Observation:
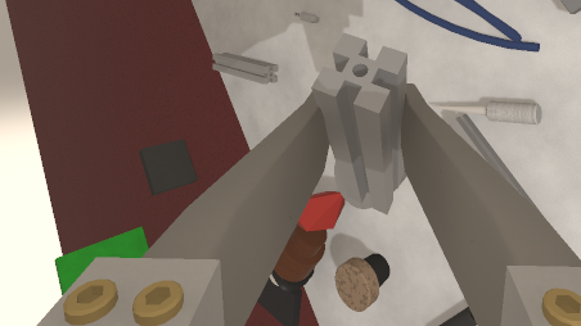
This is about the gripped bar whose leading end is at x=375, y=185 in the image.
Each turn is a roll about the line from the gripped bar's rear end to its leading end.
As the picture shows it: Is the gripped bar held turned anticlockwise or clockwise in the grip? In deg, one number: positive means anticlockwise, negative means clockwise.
-23

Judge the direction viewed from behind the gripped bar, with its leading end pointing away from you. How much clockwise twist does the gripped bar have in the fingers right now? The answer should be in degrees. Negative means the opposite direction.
23

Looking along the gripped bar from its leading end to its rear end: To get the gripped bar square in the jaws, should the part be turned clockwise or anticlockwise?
clockwise

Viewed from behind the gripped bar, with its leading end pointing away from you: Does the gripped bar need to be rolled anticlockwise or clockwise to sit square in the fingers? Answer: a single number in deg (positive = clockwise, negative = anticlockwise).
-23
